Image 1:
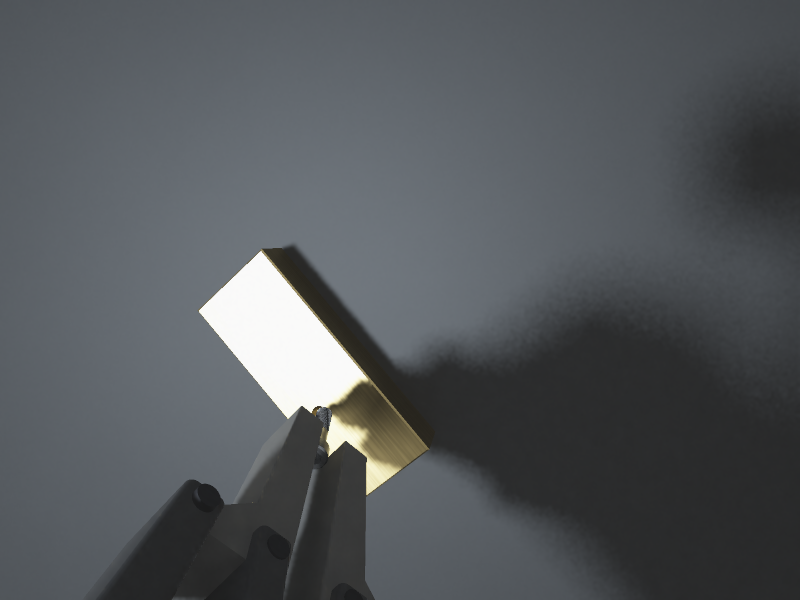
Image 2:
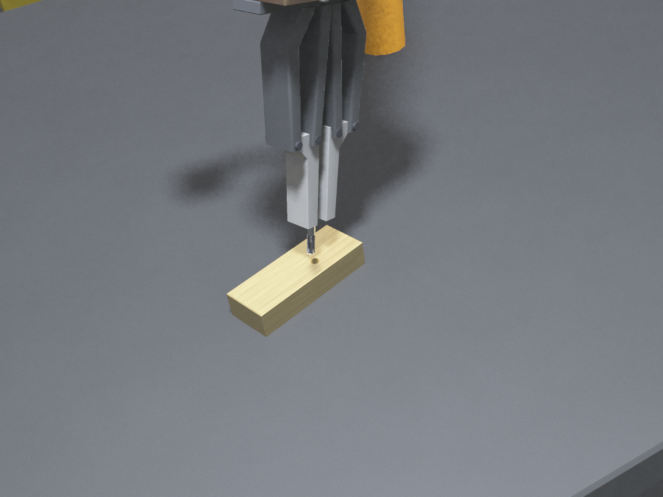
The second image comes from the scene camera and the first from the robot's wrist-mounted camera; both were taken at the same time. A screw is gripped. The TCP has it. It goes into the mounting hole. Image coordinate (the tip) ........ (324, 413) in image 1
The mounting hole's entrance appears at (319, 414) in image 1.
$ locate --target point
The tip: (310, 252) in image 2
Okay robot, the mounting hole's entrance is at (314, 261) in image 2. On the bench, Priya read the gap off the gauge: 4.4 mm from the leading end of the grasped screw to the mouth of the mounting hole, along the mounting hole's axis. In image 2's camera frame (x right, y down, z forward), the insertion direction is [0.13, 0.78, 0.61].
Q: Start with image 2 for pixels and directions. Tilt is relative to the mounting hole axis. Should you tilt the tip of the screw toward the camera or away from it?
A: away

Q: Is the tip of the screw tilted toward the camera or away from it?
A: toward

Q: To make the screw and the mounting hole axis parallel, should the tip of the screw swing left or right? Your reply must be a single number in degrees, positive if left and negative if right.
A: -10

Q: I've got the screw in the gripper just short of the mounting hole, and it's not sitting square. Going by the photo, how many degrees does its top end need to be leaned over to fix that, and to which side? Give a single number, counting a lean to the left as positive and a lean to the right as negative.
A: 10°

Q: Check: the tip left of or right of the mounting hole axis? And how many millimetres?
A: left, 1.5 mm

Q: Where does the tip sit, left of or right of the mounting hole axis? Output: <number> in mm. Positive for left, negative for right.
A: +1.5

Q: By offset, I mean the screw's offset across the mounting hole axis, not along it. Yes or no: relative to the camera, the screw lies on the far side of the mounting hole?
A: Yes

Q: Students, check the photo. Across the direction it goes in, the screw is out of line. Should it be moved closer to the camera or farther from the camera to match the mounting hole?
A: Closer
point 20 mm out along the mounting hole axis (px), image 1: (297, 436)
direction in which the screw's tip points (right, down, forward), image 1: [0.00, -0.30, 0.95]
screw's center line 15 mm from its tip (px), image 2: (311, 229)
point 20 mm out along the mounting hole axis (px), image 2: (310, 234)
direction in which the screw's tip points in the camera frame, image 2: [-0.03, 0.90, 0.44]
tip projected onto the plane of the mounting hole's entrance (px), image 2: (311, 258)
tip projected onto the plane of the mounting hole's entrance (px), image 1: (328, 409)
